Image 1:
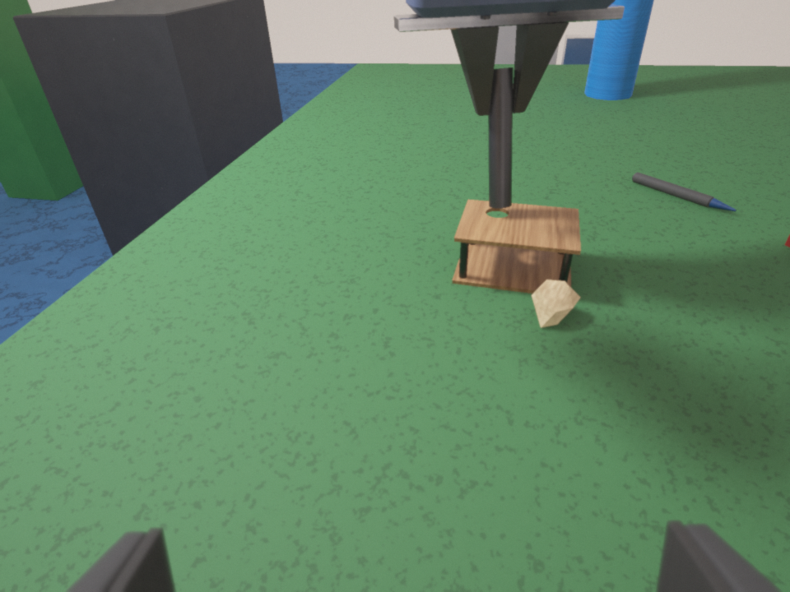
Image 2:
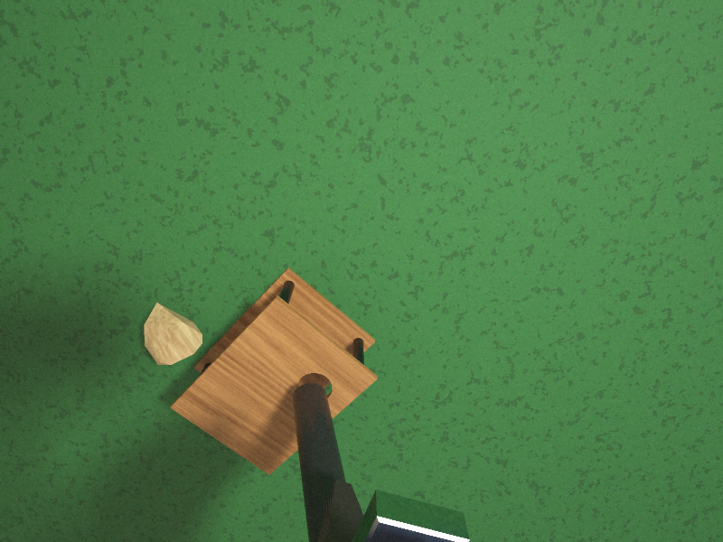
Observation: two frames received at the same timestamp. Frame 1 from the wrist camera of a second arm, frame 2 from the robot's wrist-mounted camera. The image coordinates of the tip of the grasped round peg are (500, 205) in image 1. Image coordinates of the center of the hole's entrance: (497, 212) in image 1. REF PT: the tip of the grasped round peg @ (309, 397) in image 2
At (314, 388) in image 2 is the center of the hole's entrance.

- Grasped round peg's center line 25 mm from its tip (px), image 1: (500, 164)
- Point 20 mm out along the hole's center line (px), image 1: (500, 182)
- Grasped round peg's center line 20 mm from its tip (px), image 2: (315, 433)
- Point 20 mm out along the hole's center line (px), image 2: (309, 420)
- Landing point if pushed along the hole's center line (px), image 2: (310, 388)
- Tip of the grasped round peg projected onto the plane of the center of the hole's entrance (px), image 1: (499, 213)

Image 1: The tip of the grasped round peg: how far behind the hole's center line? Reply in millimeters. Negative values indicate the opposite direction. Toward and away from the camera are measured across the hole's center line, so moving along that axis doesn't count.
-1.0

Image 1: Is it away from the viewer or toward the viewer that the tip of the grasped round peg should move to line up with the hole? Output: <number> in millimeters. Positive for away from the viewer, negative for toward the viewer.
1.0

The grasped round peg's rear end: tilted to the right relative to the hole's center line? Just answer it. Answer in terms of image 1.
No

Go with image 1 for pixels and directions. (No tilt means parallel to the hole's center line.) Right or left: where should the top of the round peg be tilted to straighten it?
right

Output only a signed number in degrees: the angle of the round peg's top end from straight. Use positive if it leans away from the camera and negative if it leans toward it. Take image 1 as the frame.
11.0

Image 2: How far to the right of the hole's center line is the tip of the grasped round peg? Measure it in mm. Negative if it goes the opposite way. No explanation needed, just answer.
-1.5

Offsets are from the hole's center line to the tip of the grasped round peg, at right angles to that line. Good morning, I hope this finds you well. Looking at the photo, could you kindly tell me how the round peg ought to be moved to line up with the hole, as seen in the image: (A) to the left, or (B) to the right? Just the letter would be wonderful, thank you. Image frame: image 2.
B

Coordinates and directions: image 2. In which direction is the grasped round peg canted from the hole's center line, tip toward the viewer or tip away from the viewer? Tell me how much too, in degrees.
0.8° toward
